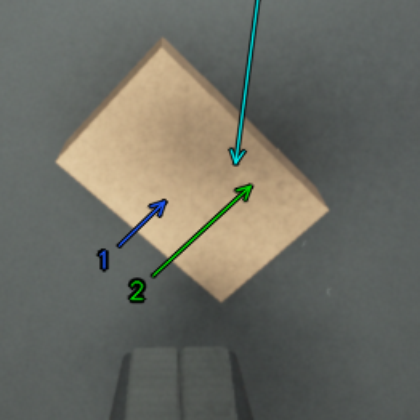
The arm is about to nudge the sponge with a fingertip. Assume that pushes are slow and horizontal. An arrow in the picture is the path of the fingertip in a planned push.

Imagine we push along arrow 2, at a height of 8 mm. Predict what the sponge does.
It slides, and turns counterclockwise by about 45° (seen from above).
